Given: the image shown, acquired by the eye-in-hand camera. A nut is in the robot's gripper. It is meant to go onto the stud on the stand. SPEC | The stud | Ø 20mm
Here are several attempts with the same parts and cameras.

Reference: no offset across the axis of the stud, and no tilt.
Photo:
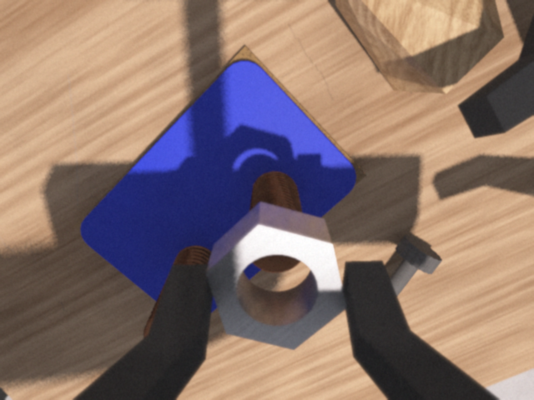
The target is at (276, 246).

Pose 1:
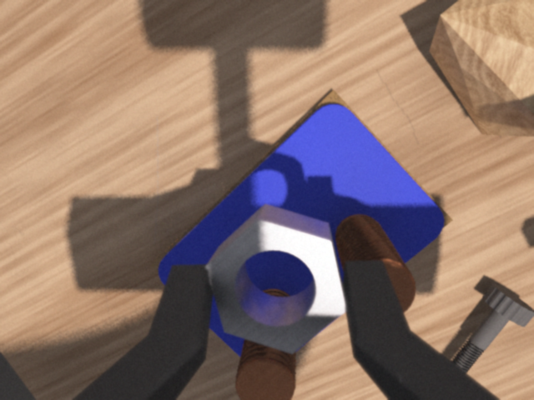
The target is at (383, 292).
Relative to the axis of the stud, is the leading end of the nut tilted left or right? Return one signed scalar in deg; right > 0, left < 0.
+2.2

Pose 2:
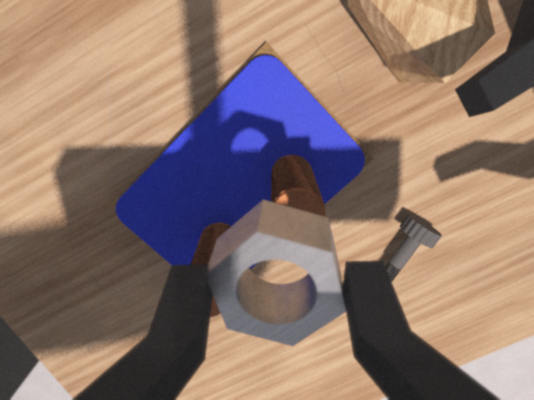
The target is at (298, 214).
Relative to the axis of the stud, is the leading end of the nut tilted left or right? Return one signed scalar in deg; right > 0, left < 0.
+4.7
